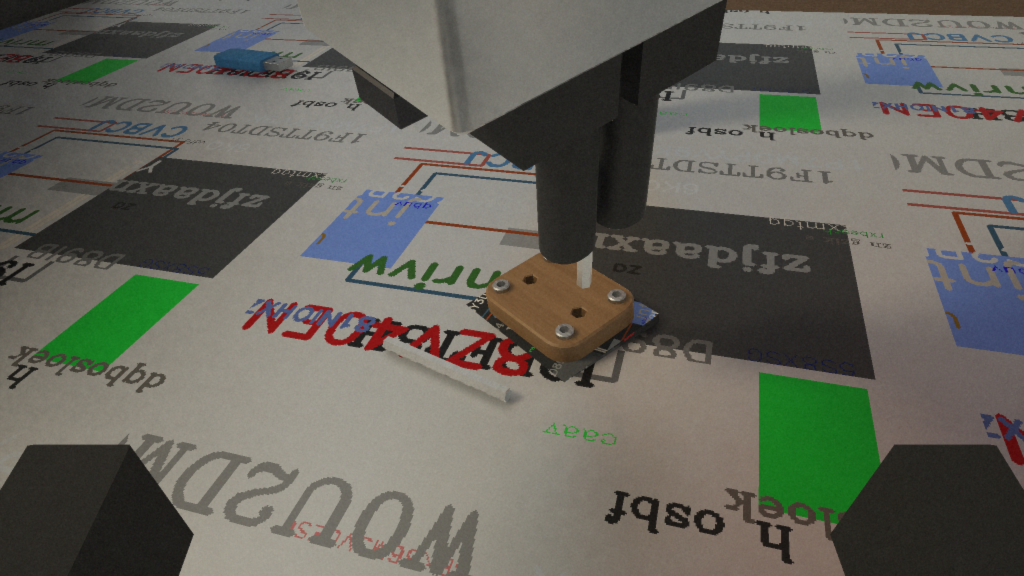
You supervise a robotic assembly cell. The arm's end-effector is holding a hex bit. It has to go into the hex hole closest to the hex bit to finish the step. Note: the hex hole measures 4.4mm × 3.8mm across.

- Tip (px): (584, 283)
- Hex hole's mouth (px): (578, 312)
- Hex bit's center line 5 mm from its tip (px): (584, 270)
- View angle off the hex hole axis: 47.8°
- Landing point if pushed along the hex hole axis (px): (586, 317)
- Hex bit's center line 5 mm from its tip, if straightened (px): (583, 269)

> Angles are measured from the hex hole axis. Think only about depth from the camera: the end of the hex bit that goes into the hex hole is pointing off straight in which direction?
Away from the camera

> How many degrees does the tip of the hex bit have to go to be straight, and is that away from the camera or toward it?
8.2°, toward the camera

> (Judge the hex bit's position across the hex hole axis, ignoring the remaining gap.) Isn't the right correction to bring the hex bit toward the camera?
No

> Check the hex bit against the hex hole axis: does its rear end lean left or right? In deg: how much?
3.3° right
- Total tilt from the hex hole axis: 8.8°
